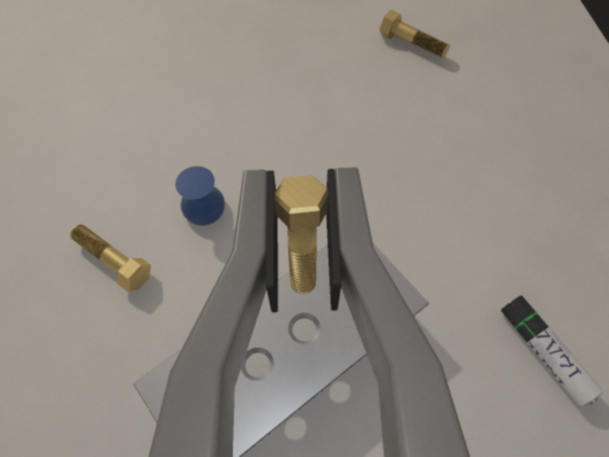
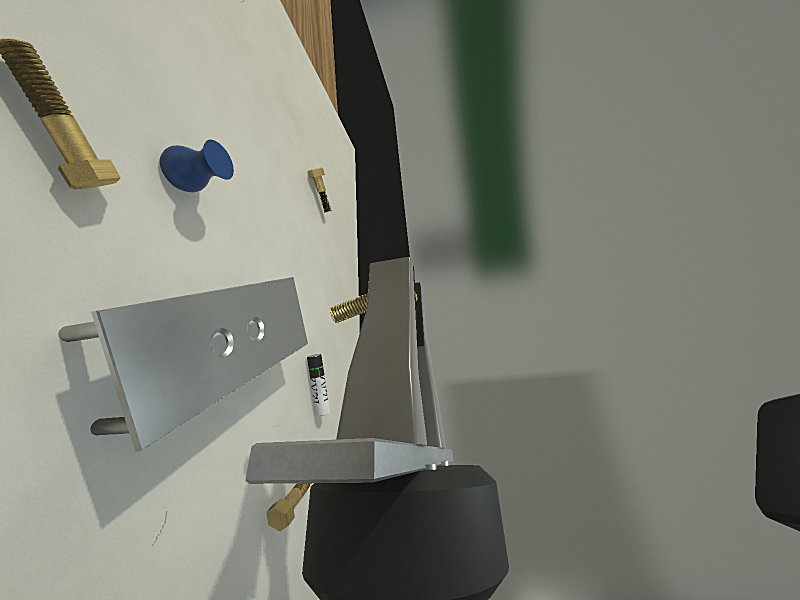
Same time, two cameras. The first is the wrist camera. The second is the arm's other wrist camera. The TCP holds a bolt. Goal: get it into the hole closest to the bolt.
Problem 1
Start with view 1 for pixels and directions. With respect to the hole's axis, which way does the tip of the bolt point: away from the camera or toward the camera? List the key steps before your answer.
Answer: Tip at [303, 283]
30 mm back along its center line: [301, 213]
If it were straight, that would be at [301, 238]
The difference has a component of 26.7 px away from the camera
At about 3.55 px/mm, that's 26.7 / 3.55 = 7.5 mm
Its rear end leans asin(7.5 / 30) = 14° that way, so its tip points toward the camera
So: Toward

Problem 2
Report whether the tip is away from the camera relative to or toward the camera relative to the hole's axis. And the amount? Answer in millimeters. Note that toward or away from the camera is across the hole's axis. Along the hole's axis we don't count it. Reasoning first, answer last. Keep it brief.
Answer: View 1: tip at [303, 283], hole at [304, 328]
View 2: tip at [333, 315], hole at [255, 329]
Let g be the gap along the axis, d the offset away from view 1's camera, and s the offset to the right in view 1
s ≈ 0.1 mm
In view 1 it looks 13.0 mm out along the axis: 0.29 g + 0.96 d = 13.0
In view 2 it looks 31.6 mm out along the axis: 0.79 g + 0.27 d + 0.55 s = 31.6
Solving: g = 39.4 mm, d = 1.6 mm
So: Away, 1.6 mm
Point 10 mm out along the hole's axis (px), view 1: [304, 319]
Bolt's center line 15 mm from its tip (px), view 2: [364, 303]
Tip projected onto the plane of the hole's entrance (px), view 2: [256, 325]
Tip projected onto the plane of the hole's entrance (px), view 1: [304, 323]
